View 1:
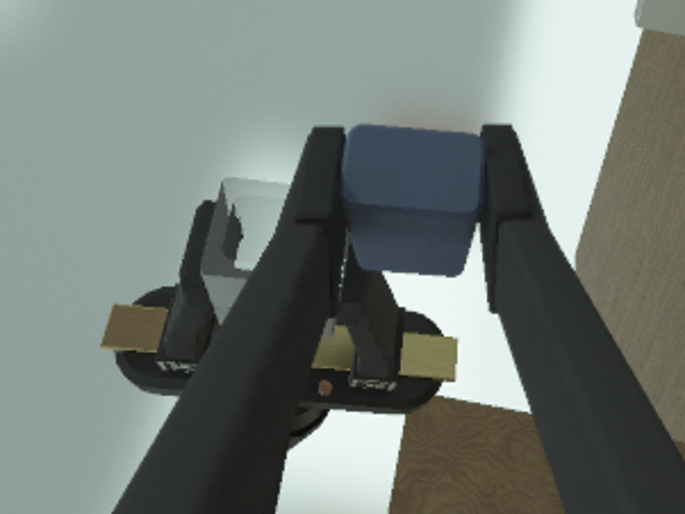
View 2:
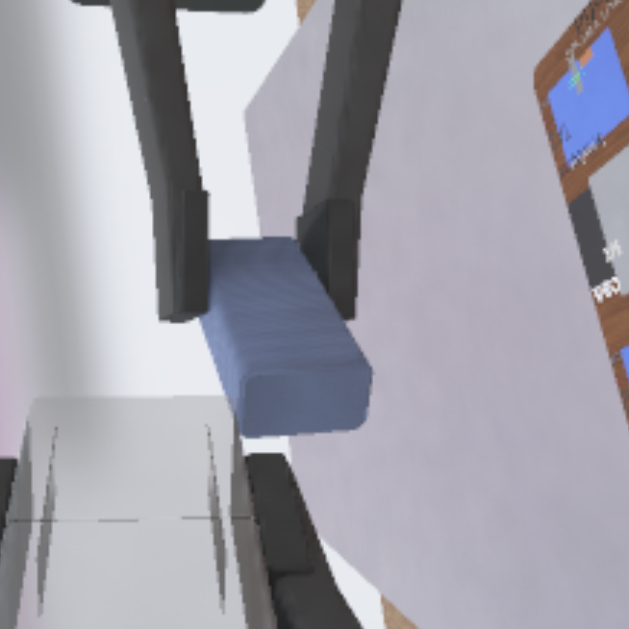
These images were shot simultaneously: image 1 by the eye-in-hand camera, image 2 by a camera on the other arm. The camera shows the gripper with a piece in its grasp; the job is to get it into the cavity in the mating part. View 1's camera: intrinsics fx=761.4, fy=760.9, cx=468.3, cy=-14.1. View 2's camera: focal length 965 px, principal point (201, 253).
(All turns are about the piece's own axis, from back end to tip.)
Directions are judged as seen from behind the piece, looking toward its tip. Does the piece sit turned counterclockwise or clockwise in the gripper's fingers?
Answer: Clockwise

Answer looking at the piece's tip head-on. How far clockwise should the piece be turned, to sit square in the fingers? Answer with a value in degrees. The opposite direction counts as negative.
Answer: +6
